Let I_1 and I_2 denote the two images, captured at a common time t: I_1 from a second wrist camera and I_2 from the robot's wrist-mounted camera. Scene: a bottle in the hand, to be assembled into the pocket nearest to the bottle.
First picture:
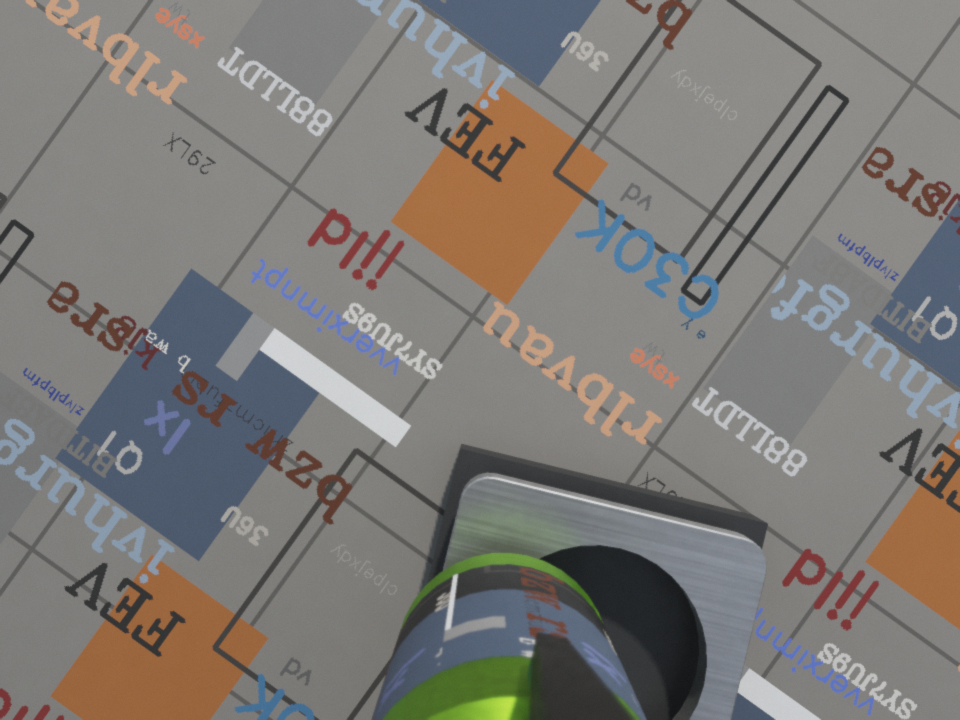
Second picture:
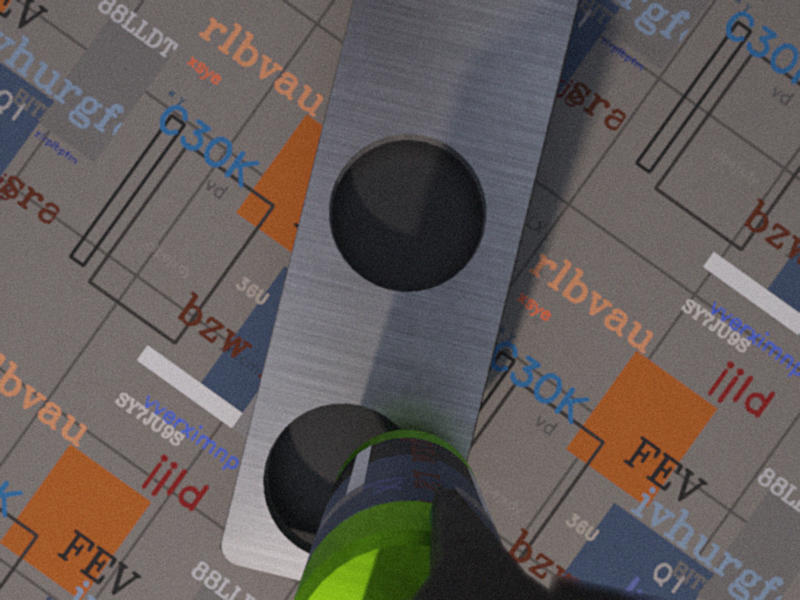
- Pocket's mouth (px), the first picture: (593, 658)
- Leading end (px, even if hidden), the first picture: (502, 656)
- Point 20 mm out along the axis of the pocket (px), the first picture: (605, 693)
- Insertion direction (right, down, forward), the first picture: [0.00, 0.00, 1.00]
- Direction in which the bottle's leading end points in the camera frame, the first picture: [0.00, 0.00, 1.00]
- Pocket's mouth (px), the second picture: (342, 482)
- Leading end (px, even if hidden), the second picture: (405, 501)
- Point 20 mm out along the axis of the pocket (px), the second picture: (335, 503)
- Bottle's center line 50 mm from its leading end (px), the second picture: (407, 577)
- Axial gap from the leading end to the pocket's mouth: 8.2 mm
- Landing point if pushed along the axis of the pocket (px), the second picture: (405, 492)
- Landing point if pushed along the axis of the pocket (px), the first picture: (501, 643)
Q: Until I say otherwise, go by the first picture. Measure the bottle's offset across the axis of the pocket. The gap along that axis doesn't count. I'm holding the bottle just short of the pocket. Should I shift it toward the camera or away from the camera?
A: I should shift it away from the camera.
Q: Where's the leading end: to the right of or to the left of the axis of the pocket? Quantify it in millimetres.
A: Left, 20.4 mm
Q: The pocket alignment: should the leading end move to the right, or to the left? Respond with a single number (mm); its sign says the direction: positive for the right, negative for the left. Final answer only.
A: 20.4
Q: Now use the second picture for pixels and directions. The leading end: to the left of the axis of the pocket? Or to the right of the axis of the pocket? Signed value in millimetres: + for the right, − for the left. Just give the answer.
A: 21.9
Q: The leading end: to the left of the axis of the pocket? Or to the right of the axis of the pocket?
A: Right
